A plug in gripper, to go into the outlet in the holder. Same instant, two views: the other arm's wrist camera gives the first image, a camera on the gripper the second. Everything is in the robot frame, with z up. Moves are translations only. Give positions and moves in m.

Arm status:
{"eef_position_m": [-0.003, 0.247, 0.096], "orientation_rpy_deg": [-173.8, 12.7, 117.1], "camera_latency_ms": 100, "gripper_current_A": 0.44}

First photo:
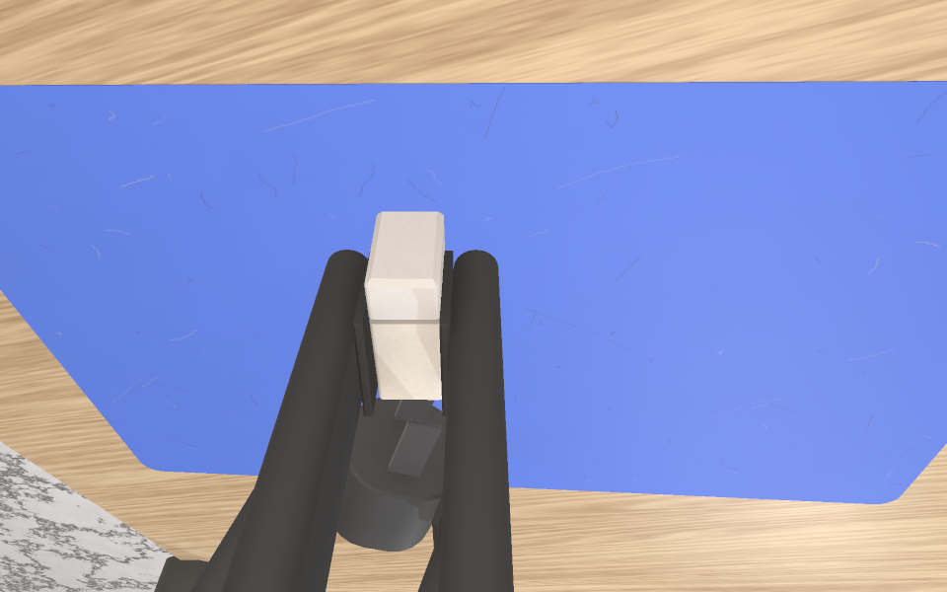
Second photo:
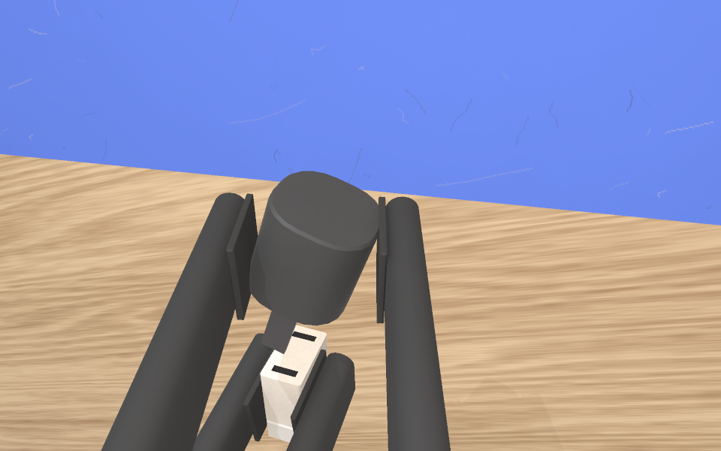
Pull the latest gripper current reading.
0.44 A

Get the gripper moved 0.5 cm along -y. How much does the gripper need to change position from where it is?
[0.000, -0.005, 0.000]
